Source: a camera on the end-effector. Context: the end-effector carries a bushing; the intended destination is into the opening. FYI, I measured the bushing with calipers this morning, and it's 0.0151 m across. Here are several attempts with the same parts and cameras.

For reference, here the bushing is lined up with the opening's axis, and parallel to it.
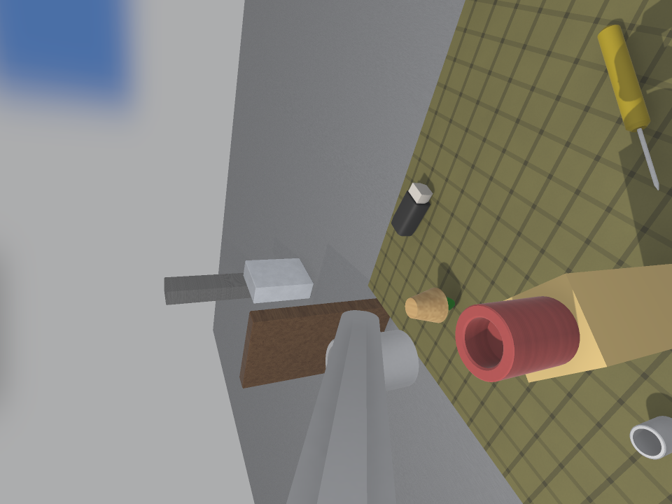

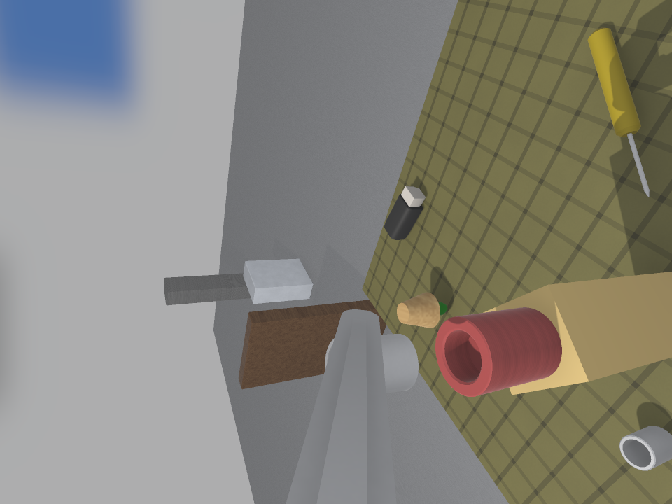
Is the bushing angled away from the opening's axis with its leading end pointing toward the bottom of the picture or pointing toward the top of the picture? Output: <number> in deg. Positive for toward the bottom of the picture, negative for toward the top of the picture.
4

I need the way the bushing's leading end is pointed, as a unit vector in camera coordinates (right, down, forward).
[0.88, 0.05, 0.48]

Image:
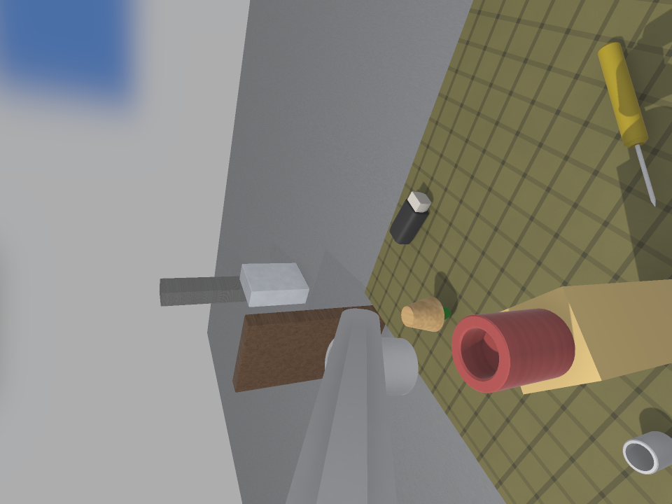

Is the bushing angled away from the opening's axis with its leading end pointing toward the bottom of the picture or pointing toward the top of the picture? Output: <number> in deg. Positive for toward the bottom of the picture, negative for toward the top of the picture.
7

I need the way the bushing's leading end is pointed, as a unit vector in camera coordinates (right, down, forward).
[0.86, 0.14, 0.49]

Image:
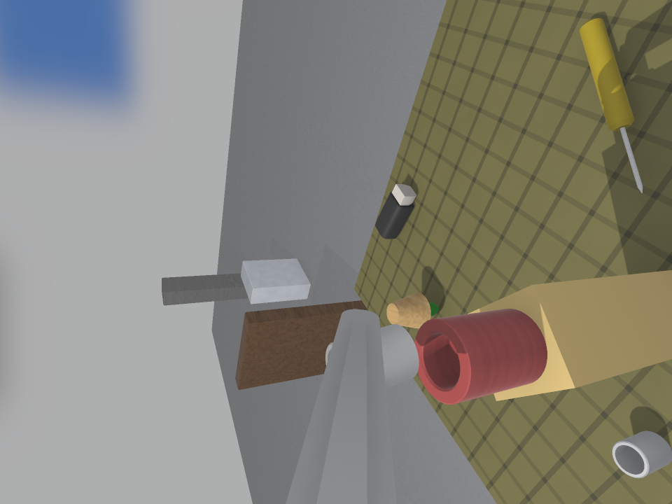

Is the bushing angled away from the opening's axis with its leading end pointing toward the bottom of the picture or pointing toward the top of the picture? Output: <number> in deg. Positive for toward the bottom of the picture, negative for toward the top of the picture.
-7

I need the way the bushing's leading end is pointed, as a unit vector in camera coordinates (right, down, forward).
[0.87, -0.17, 0.45]

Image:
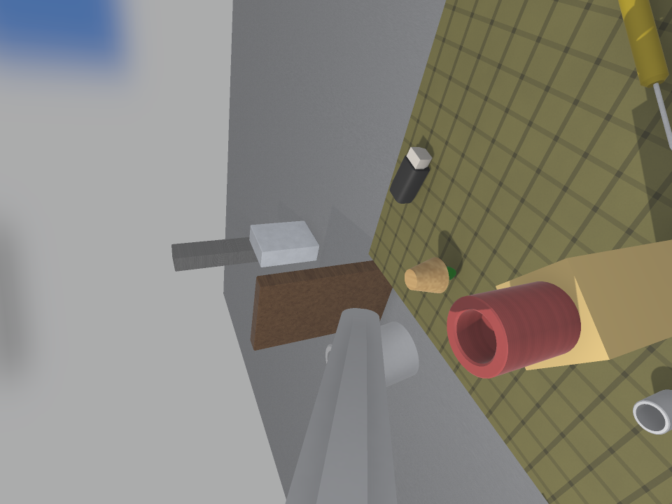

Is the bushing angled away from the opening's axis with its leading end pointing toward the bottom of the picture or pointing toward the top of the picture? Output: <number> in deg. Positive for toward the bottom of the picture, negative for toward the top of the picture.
-6

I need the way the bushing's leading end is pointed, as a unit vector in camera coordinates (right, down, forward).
[0.89, -0.24, 0.39]

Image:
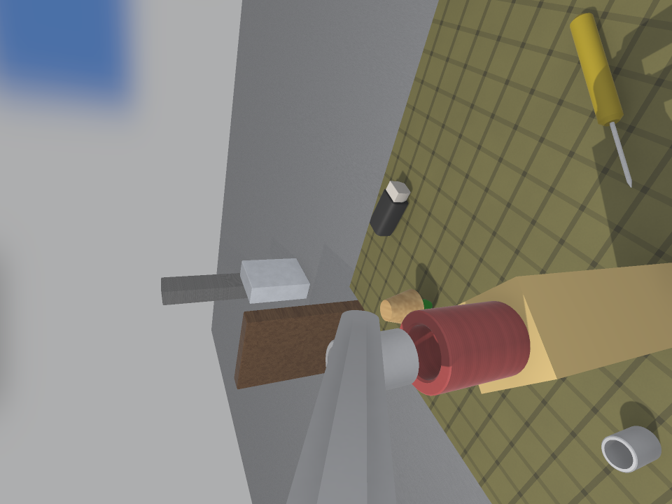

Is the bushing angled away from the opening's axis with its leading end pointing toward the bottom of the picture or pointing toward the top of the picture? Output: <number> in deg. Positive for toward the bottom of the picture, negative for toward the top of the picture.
-2

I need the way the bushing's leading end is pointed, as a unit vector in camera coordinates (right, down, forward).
[0.89, -0.07, 0.45]
